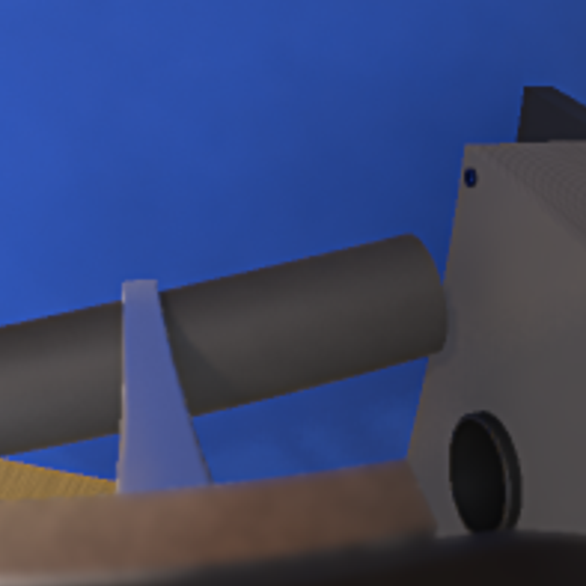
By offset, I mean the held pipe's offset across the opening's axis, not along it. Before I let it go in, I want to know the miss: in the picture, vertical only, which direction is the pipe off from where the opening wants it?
Up
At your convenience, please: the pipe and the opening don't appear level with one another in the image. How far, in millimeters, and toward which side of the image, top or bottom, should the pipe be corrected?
Toward the bottom, 43.1 mm
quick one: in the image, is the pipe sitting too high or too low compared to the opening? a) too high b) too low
a
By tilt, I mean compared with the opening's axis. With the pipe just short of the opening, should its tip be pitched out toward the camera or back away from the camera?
Back away from the camera
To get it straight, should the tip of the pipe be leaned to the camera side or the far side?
Lean it 4° to the far side.
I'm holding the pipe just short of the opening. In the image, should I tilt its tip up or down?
Down
